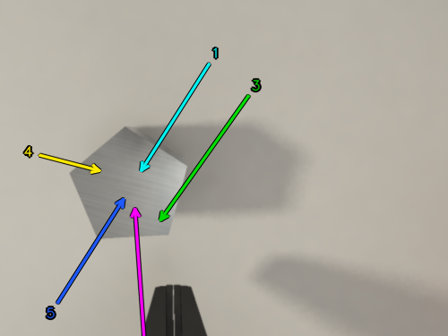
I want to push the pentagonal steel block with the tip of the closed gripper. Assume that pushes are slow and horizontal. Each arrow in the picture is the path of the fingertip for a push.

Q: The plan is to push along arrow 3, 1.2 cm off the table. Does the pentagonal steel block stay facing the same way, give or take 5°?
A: No
